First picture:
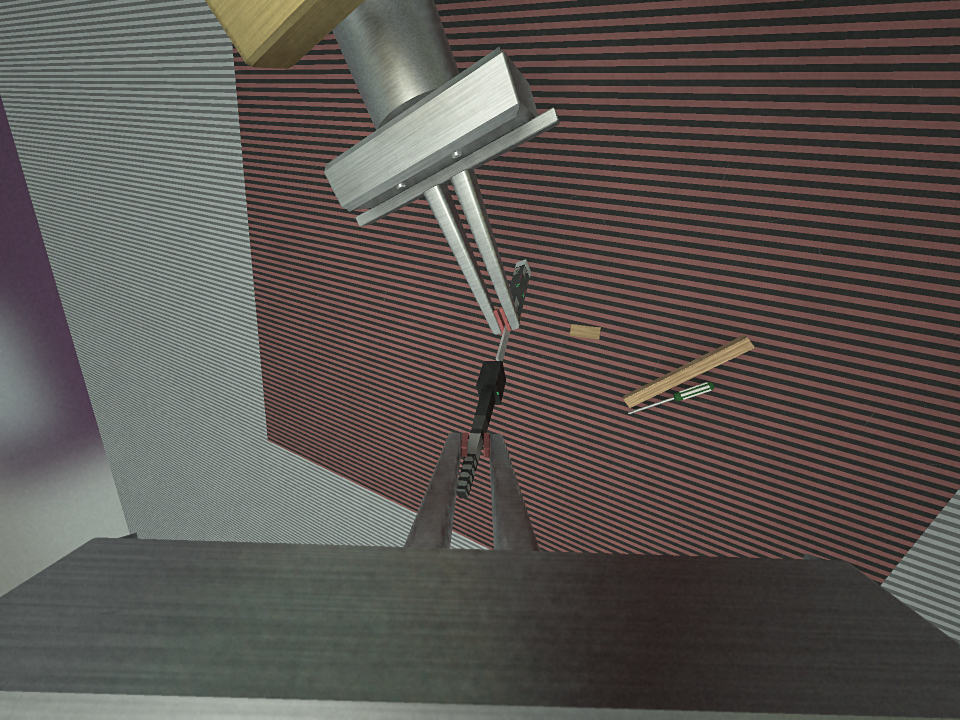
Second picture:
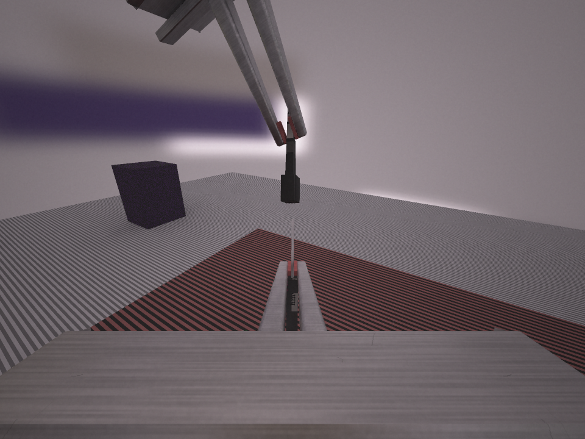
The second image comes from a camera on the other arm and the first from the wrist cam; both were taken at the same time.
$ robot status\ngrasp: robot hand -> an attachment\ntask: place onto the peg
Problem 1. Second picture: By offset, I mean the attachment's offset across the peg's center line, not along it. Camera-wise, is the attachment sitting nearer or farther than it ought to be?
nearer

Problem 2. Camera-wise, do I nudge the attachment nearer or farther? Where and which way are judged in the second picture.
farther

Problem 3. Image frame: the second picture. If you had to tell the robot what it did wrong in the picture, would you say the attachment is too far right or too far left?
I'd say it's too far left.

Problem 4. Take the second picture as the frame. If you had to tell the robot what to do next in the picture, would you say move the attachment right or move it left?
I'd say move it right.
